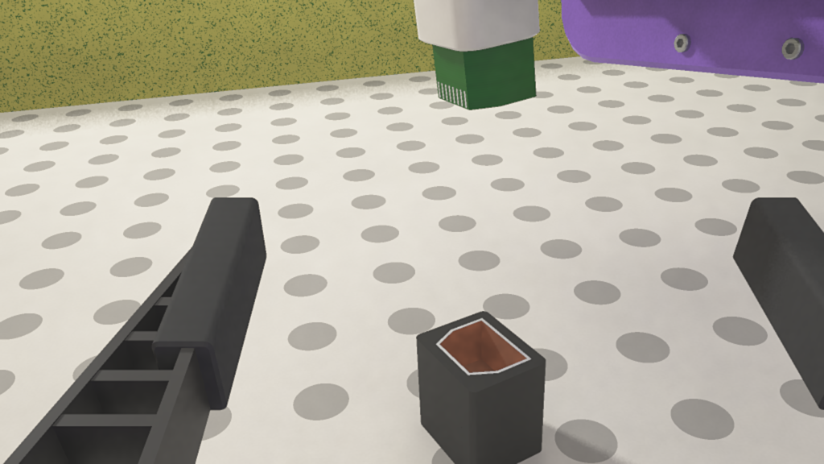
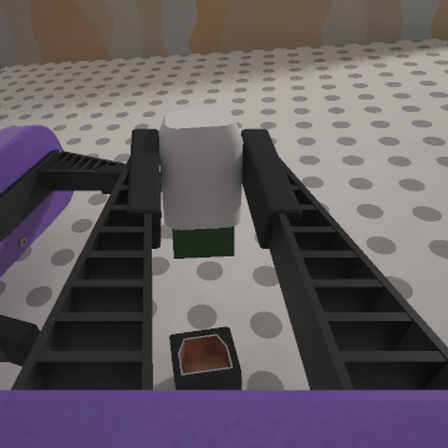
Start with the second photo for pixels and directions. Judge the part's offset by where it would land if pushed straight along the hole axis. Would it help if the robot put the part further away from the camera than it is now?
Yes
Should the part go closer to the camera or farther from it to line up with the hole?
Farther
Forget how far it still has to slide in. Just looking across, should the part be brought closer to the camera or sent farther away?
farther away
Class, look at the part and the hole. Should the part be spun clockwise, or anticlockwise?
anticlockwise
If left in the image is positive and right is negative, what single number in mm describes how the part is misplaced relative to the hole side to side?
-4 mm
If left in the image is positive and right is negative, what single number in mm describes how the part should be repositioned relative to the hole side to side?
+4 mm
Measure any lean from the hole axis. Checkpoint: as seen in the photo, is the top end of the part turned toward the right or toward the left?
right
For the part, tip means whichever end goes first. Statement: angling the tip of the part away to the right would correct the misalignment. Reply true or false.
true
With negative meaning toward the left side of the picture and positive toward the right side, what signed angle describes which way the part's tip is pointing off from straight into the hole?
-3°
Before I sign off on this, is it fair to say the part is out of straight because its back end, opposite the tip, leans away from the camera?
Yes
